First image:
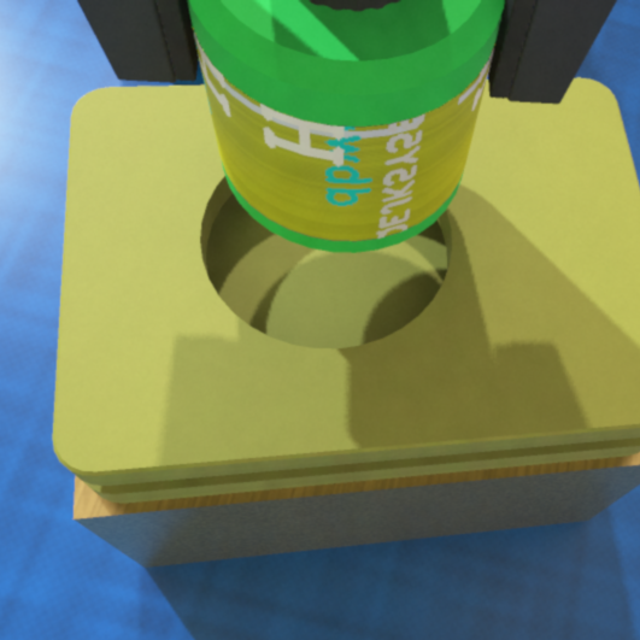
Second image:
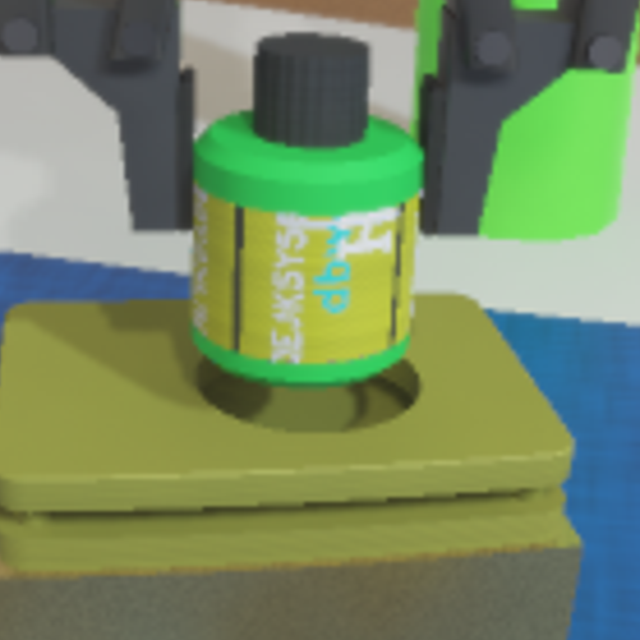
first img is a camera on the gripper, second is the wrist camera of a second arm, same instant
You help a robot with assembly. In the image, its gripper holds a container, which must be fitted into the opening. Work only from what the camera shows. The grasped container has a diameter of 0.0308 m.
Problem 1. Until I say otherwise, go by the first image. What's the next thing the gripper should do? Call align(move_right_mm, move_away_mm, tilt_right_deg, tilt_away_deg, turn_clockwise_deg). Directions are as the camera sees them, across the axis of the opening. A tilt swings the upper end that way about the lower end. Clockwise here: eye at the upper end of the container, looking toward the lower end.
align(-2.1, -6.4, 0, 0, 0)
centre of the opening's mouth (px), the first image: (328, 234)
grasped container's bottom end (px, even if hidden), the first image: (344, 157)
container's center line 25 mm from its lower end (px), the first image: (347, 3)
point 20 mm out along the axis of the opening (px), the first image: (327, 140)
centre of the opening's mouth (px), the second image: (308, 378)
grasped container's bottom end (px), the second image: (299, 345)
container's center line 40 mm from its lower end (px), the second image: (312, 70)
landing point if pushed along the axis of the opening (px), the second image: (297, 398)
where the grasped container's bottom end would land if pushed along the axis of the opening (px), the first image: (343, 195)
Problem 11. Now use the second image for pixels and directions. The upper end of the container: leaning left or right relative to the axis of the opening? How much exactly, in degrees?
0.0°
